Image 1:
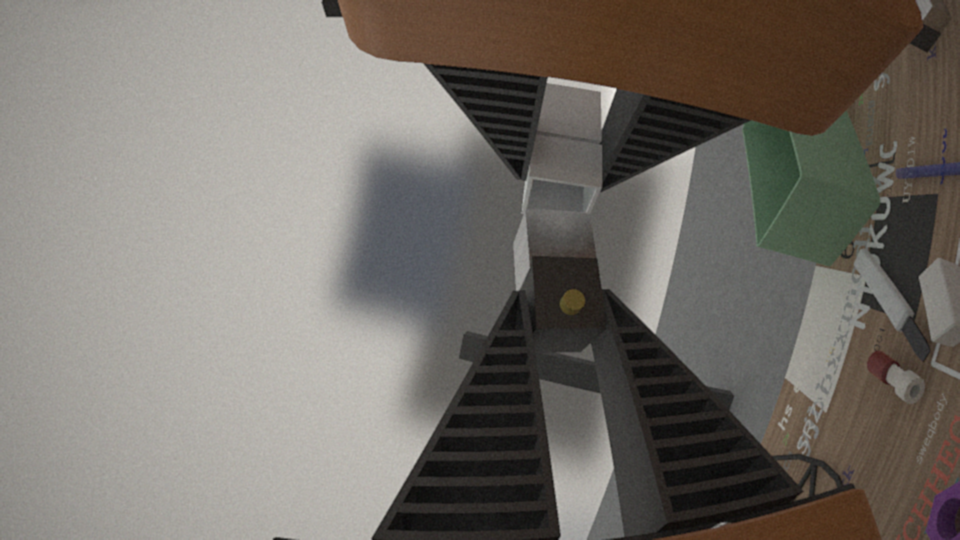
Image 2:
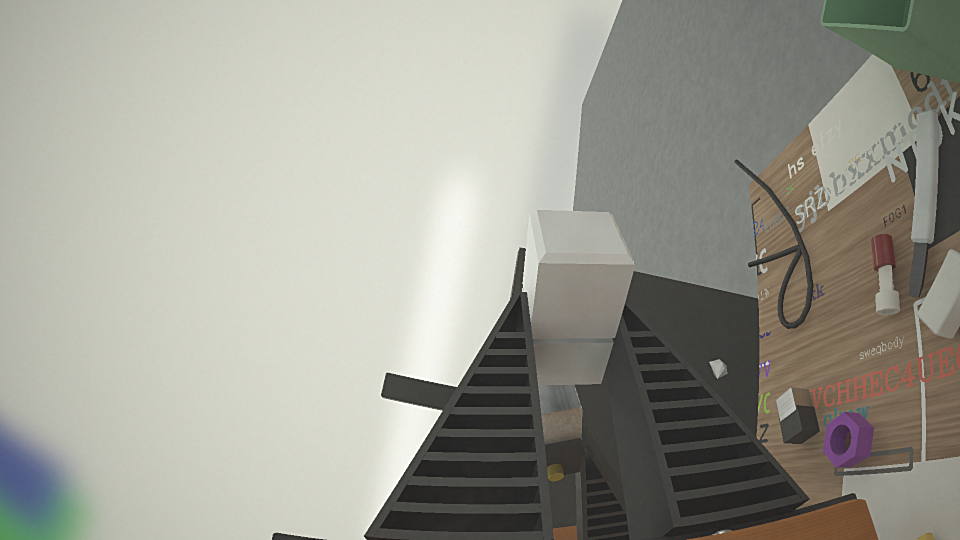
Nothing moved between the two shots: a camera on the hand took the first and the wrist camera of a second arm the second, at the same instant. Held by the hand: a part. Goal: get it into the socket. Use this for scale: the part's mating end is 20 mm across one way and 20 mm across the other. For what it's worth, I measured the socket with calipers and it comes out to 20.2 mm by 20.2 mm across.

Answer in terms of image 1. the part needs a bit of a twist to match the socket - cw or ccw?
ccw
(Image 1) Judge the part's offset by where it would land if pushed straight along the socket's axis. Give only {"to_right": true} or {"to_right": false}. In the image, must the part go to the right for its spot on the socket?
{"to_right": true}
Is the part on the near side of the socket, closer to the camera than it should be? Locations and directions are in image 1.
Yes
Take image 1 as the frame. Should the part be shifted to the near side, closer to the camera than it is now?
No
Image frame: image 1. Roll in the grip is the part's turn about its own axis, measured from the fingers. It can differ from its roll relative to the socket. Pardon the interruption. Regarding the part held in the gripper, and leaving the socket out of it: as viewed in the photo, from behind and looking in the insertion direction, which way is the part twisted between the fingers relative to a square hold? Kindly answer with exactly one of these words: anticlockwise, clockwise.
clockwise
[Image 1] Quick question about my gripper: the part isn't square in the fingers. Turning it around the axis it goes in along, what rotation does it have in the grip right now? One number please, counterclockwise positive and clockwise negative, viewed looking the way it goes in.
-5.1°
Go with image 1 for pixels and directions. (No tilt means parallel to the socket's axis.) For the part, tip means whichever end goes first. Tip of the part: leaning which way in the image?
Left
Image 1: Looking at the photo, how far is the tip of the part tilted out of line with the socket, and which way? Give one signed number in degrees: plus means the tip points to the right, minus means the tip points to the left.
-9.4°
